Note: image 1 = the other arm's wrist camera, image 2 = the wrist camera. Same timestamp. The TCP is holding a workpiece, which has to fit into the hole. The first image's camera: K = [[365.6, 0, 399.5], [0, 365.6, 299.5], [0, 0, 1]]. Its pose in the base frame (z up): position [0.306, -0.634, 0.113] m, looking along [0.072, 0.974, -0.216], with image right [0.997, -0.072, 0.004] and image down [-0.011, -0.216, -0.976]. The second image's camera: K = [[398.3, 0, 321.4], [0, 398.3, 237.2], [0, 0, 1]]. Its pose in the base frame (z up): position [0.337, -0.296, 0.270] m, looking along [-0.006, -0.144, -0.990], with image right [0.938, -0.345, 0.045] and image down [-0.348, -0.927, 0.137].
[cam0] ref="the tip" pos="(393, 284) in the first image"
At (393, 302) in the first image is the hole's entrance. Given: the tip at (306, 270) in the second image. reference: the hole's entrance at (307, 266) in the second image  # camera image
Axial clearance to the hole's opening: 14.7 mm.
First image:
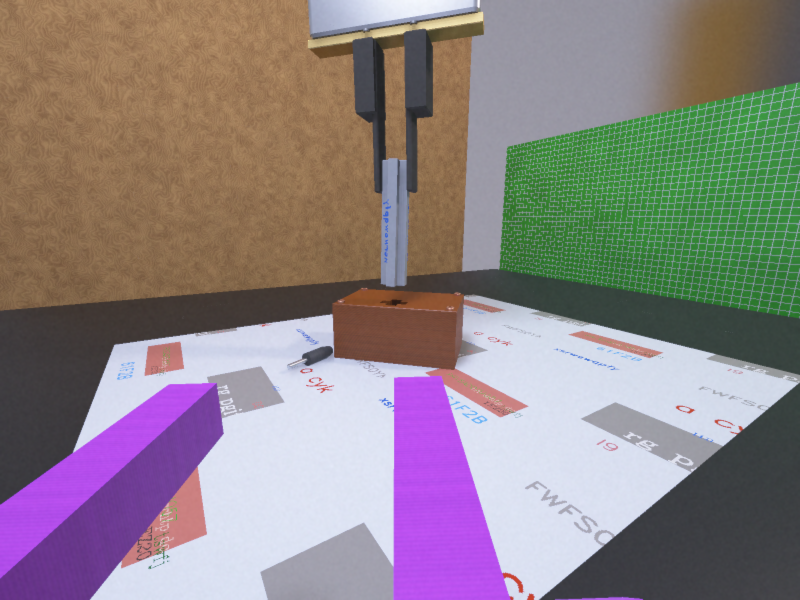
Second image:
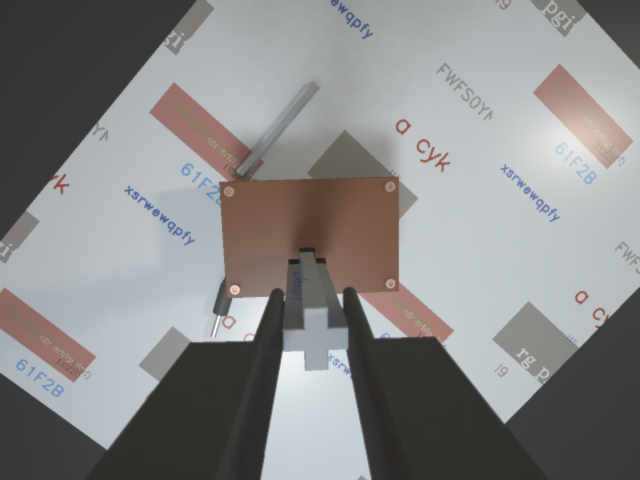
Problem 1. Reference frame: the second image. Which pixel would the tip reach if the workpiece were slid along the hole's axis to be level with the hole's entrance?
(306, 264)
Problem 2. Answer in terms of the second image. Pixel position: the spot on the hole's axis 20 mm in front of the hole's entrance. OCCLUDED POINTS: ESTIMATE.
(307, 274)
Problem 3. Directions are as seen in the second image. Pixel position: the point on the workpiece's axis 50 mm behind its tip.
(310, 296)
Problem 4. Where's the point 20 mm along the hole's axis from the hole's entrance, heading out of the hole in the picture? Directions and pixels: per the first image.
(393, 278)
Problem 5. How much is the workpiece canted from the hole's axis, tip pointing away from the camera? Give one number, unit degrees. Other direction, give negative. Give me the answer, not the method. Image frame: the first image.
0
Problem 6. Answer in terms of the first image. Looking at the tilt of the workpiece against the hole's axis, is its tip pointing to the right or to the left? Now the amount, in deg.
left, 1°
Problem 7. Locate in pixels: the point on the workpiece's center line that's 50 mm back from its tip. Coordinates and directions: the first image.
(395, 222)
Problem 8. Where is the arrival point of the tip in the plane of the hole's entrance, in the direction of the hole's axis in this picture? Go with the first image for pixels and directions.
(393, 302)
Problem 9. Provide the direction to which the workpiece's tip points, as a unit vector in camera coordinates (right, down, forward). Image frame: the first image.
[-0.03, 0.97, 0.22]
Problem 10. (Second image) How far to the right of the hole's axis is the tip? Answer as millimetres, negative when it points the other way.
-1
